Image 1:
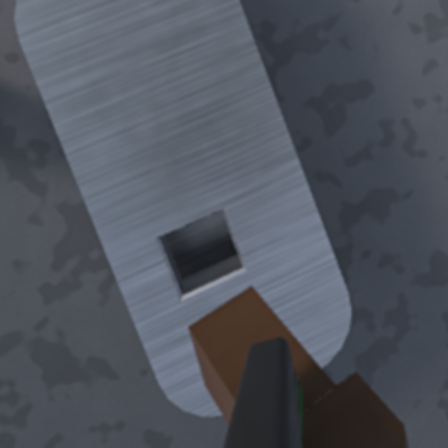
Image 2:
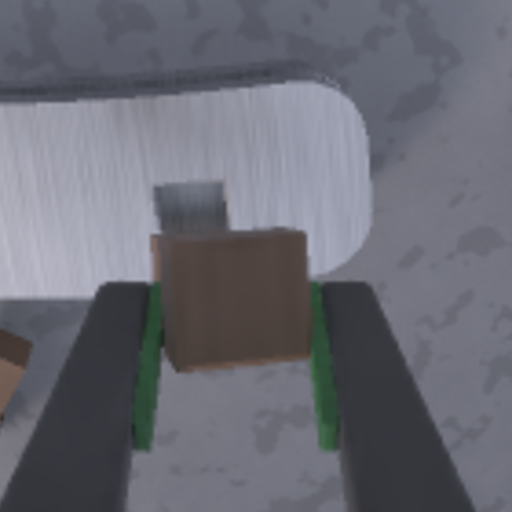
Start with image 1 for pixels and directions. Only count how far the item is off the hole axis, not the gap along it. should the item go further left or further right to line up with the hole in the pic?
further left

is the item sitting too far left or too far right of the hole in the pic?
too far right

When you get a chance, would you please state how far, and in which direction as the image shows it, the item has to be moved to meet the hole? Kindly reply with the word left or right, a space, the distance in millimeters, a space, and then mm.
left 3.0 mm

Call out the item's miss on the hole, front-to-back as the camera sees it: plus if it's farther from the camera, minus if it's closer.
-1.9 mm

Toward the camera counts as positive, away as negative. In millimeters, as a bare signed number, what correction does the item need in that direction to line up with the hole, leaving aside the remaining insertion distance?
-1.9

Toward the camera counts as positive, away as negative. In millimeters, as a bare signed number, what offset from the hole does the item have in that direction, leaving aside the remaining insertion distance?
1.9

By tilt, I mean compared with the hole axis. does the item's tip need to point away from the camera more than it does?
yes

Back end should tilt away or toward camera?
toward

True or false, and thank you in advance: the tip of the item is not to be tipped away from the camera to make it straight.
False

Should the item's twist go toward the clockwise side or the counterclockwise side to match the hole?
counterclockwise

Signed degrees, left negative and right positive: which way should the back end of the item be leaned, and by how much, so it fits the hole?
-20.9°

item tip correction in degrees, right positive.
20.9

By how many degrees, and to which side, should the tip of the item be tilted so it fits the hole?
20.9° to the right
